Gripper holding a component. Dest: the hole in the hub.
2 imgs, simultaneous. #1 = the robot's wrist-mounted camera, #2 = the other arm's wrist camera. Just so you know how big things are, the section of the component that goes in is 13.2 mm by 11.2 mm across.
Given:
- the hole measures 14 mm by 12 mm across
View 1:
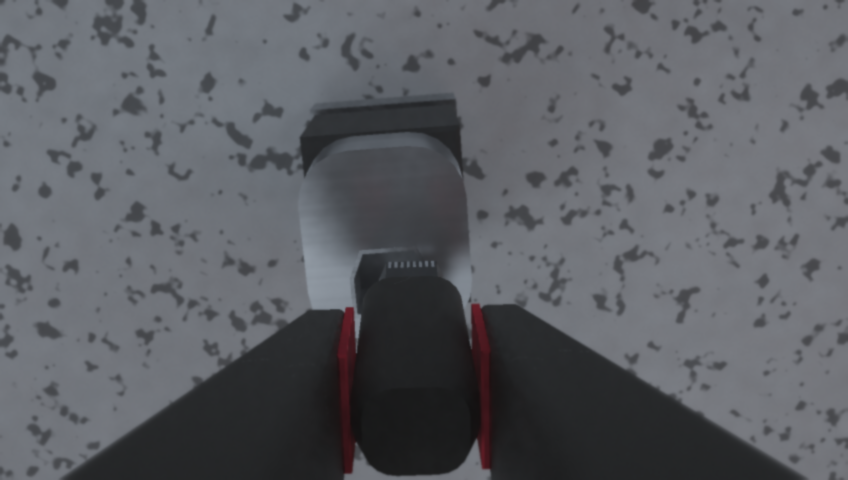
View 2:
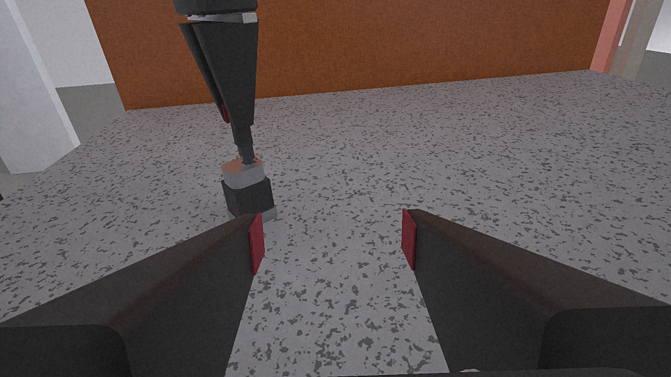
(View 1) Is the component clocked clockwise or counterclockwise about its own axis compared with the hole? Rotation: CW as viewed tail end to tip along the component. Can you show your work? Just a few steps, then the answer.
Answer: Across its tip, its midline runs from [377, 290] to [446, 288]
Matched to the hole, that would run from [377, 292] to [446, 286]
So it's rolled about 3° clockwise
Final answer: Clockwise
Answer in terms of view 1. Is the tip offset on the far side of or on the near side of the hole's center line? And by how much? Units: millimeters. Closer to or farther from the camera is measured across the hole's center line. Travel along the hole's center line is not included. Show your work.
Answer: View 1: tip at [411, 289], hole at [390, 282]
View 2: tip at [247, 158], hole at [248, 161]
Let g be the gap along the axis, d the offset away from view 1's camera, and s the offset to the right in view 1
s ≈ 4.0 mm
In view 1 it looks 1.2 mm out along the axis: 0.31 g + 0.95 d - 0.03 s = 1.2
In view 2 it looks 3.9 mm out along the axis: 0.92 g + 0.12 d + 0.38 s = 3.9
Solving: g = 2.5 mm, d = 0.6 mm
Final answer: Far side, 0.6 mm
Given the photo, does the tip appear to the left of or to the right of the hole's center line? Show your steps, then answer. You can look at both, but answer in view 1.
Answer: Tip at [411, 289], hole at [390, 282]
Gap along the axis ≈ 2.6 mm
Pushed straight in, it lands at [411, 285]
Its miss has a component of 21.0 px right
Scale that way ≈ 5.24 px/mm
Offset = 21.0 / 5.24 = 4.0 mm
Final answer: Right
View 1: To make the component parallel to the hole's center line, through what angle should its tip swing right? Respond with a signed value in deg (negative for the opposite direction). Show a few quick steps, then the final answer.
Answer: Tip at [411, 289]
50 mm back along its center line: [415, 407]
If it were straight, that would be at [415, 408]
The difference has a component of 0.2 px right
At about 7.37 px/mm, that's 0.2 / 7.37 = 0.0 mm
Its tail end leans asin(0.0 / 50) = 0° that way
Final answer: 0
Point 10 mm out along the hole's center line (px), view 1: [390, 299]
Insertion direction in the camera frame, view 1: [-0.02, -0.28, 0.96]
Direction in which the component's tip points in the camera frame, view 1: [-0.02, -0.27, 0.96]
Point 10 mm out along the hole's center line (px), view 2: [246, 152]
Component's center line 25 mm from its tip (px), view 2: [242, 134]
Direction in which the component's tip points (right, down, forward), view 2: [0.06, 0.87, 0.50]
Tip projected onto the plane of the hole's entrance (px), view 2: [247, 160]
